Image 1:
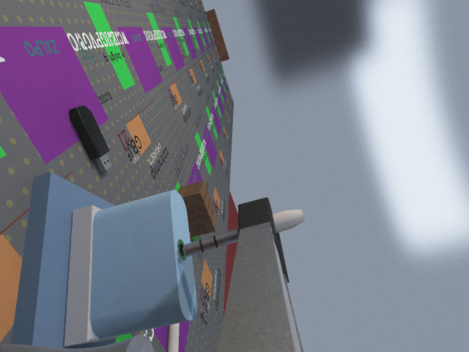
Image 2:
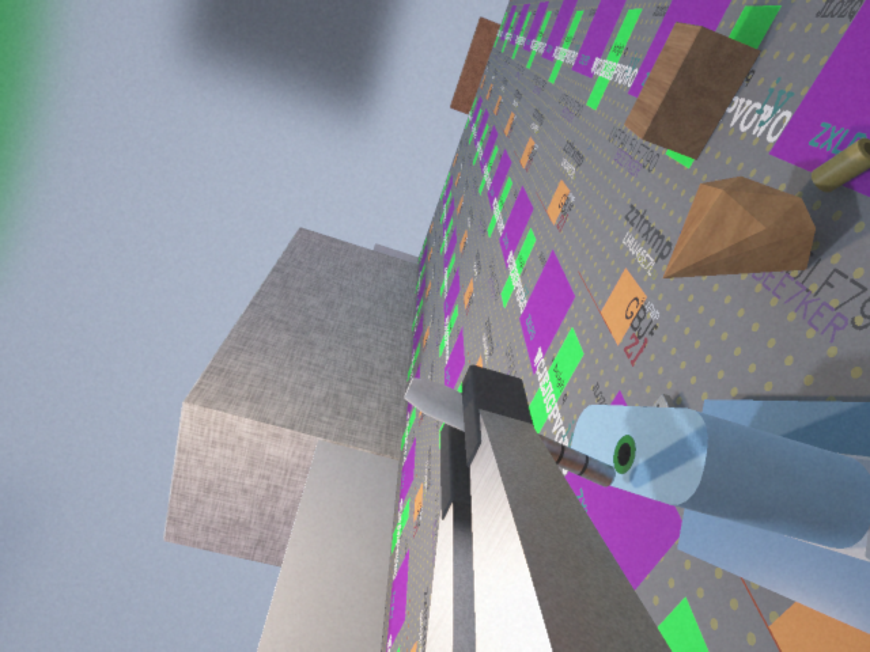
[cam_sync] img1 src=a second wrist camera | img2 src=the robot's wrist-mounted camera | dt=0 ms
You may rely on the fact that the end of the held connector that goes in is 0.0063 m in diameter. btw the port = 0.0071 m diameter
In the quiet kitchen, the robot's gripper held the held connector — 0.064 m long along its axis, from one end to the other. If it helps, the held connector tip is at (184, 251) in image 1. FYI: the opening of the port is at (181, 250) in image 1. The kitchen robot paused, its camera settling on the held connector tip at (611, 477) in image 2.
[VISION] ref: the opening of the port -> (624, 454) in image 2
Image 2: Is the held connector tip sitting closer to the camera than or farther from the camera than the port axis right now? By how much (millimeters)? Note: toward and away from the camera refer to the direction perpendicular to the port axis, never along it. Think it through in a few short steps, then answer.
Image 2: leading end at (611, 477), port at (624, 454)
Image 1: leading end at (184, 251), port at (181, 250)
Let g be the gap along the axis, d the offset away from image 2's camera, and s the offset downward in image 2
s ≈ 7.5 mm
In image 2 it looks 1.9 mm out along the axis: 0.86 g + 0.5 d - 0.01 s = 1.9
In image 1 it looks 0.8 mm across the axis (down is positive): -0.96 d - 0.28 s = 0.8
Solving: g = 4.1 mm, d = -3.0 mm
Final answer: closer, 3.0 mm
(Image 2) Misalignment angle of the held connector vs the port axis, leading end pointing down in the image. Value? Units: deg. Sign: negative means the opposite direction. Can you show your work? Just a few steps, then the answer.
Leading end at (611, 477)
50 mm back along its center line: (452, 407)
If it were straight, that would be at (447, 433)
The difference has a component of 26.1 px up in the image
At about 3.64 px/mm, that's 26.1 / 3.64 = 7.2 mm
Its tail end leans asin(7.2 / 50) = 8° that way, so its leading end points down in the image
Final answer: 8
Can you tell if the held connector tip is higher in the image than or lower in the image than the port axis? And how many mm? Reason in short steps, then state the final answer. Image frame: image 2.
Leading end at (611, 477), port at (624, 454)
Gap along the axis ≈ 4.1 mm
Pushed straight in, it lands at (624, 481)
Its miss has a component of 26.1 px down in the image
Scale that way ≈ 3.47 px/mm
Offset = 26.1 / 3.47 = 7.5 mm
Final answer: lower, 7.5 mm
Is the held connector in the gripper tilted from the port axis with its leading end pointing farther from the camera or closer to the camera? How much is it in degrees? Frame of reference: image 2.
closer, 6°
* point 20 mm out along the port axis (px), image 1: (216, 241)
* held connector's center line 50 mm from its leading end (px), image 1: (276, 222)
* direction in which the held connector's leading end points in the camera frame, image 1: [-0.96, 0.28, -0.03]
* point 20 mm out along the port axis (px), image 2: (562, 437)
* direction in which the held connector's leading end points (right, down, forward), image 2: [0.91, 0.41, 0.03]
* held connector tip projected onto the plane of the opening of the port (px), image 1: (176, 252)
